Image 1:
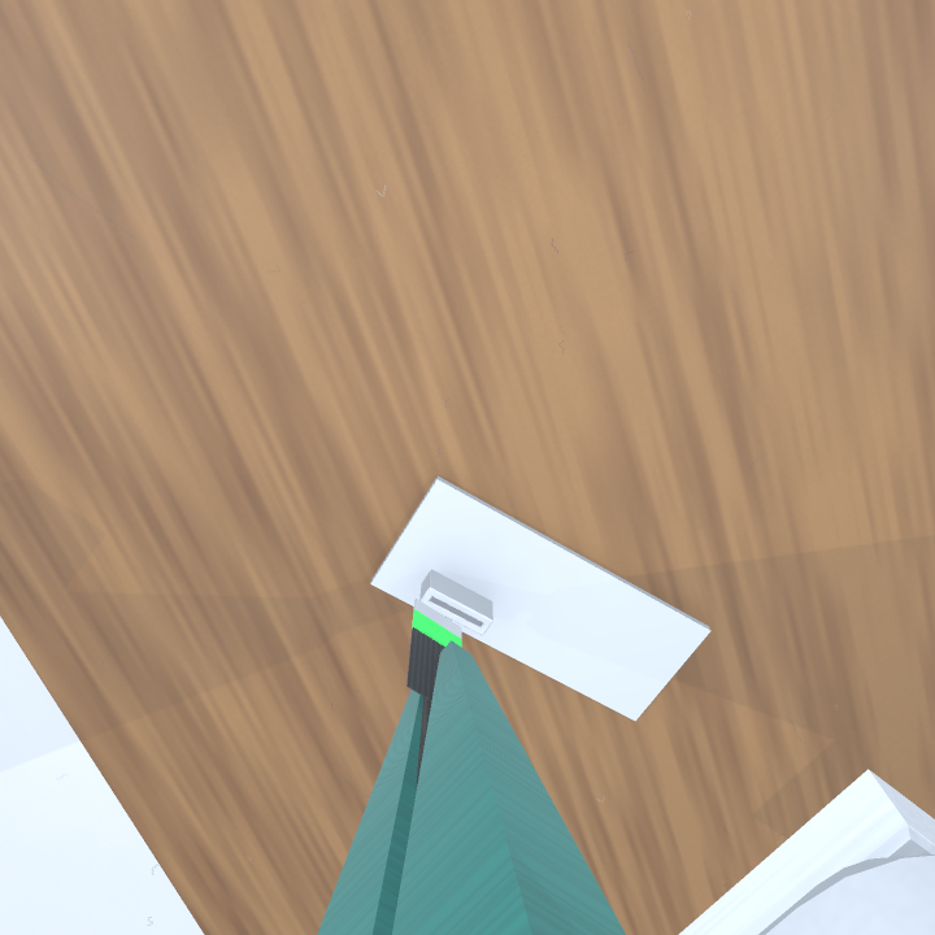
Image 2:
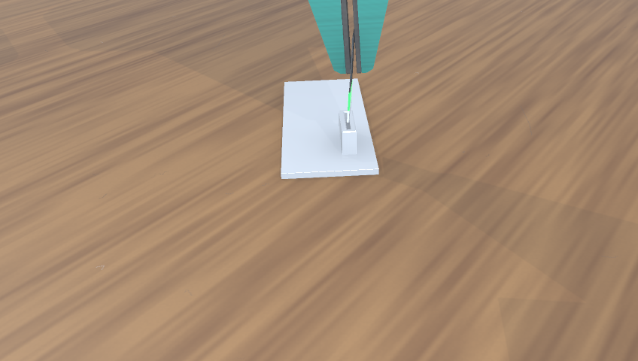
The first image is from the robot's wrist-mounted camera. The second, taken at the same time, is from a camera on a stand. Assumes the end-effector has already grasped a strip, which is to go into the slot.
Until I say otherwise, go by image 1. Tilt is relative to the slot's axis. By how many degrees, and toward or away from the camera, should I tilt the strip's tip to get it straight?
5 degrees, away from the camera.
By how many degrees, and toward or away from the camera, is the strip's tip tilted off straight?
5 degrees, toward the camera.
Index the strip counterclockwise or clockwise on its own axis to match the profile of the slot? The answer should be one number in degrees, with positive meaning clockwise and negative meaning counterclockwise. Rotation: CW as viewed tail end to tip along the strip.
-8
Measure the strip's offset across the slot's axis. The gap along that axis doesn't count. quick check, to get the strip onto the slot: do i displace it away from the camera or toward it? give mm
away from the camera, 2 mm
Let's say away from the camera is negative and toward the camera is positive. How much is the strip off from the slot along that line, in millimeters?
+2 mm
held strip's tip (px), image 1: [438, 613]
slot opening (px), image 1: [456, 612]
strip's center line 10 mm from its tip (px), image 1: [437, 642]
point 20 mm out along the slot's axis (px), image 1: [454, 665]
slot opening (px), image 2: [347, 120]
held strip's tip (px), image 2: [348, 115]
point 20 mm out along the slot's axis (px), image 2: [346, 63]
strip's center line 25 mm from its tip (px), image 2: [353, 39]
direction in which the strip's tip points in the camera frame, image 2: [-0.03, 0.88, 0.48]
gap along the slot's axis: 4 mm
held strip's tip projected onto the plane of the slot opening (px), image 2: [349, 125]
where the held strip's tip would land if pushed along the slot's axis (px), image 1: [439, 604]
